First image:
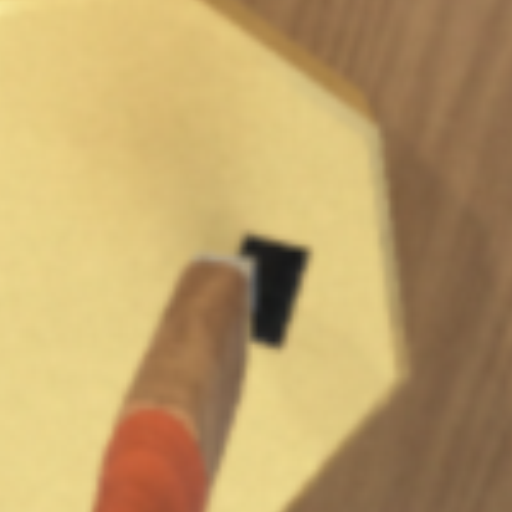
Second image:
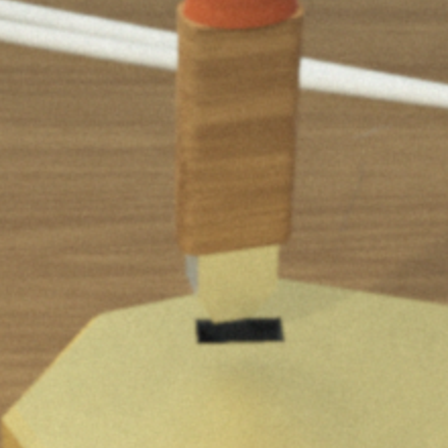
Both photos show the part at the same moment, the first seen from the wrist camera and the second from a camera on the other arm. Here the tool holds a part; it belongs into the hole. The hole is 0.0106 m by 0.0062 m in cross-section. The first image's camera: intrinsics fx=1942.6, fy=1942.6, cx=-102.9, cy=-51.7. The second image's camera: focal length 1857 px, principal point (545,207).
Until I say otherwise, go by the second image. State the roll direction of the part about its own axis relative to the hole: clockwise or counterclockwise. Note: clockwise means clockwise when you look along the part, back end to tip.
counterclockwise
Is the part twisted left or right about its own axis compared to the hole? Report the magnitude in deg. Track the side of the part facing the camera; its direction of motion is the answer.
right, 13°
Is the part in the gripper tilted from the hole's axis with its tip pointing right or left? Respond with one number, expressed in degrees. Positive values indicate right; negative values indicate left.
-1
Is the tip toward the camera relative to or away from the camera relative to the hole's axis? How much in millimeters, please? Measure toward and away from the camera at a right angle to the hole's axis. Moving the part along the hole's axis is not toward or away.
toward, 4.3 mm
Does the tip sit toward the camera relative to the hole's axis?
yes
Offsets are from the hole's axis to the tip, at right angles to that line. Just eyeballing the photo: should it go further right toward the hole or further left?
It should go further right.
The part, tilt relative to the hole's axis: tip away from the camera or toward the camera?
away
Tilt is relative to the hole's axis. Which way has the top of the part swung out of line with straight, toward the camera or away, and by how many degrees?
Toward the camera, 11°
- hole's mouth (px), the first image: (263,291)
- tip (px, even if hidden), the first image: (229,287)
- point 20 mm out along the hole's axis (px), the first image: (281,378)
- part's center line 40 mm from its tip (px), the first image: (163,461)
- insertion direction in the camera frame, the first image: [0.10, -0.22, 0.97]
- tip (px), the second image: (230,313)
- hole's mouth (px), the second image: (239,330)
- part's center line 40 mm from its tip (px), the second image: (239,47)
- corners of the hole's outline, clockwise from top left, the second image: (198,320), (278,318), (281,340), (199,342)
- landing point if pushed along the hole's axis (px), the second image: (229,346)
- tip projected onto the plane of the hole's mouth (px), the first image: (226,268)
